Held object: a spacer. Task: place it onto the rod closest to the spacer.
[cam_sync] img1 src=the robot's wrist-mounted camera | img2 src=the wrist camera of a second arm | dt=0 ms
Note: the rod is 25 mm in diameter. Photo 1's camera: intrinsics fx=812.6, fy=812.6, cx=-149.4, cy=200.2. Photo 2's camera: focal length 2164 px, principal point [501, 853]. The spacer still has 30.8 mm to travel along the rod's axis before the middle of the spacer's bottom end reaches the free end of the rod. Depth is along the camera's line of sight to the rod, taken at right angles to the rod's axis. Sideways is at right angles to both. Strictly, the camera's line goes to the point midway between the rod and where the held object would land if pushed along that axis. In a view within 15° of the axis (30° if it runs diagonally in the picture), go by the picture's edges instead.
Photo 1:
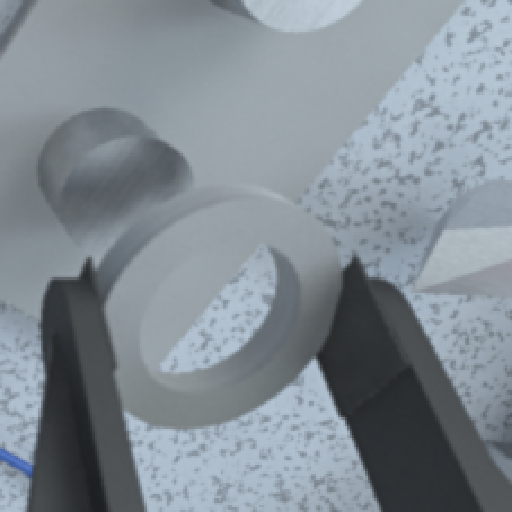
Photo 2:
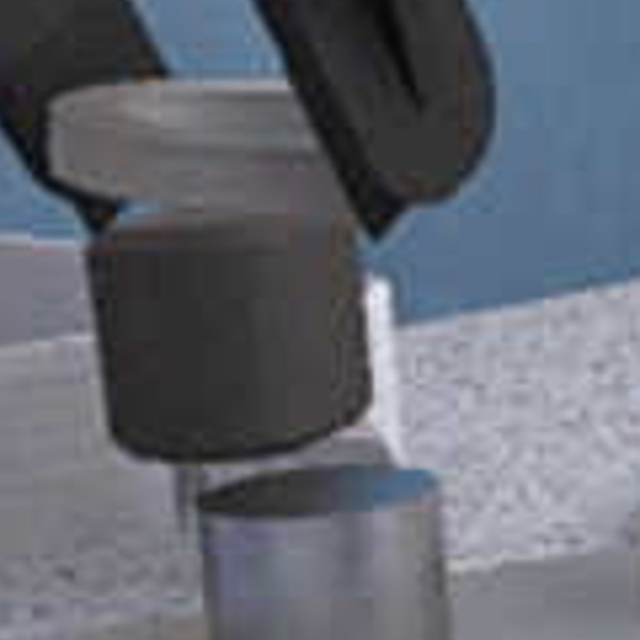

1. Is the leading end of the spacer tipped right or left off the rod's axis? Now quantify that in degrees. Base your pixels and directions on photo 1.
left, 7°

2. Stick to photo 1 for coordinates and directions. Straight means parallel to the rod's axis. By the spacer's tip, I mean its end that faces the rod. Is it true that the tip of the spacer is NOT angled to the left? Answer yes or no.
no

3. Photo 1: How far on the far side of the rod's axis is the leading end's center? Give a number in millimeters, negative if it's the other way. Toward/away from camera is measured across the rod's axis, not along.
+3.4
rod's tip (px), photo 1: [127, 200]
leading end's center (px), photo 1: [199, 301]
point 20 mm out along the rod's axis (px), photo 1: [169, 248]
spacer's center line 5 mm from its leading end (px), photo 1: [218, 318]
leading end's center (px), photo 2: [262, 173]
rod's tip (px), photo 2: [317, 490]
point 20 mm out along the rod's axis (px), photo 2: [296, 286]
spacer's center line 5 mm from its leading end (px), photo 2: [262, 118]
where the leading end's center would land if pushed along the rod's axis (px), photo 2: [296, 499]
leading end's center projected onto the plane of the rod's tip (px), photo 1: [130, 218]

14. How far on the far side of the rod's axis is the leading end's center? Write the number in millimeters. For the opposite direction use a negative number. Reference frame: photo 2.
-3.2

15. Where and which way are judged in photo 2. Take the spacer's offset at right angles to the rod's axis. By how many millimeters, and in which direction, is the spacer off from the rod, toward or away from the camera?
3.2 mm toward the camera
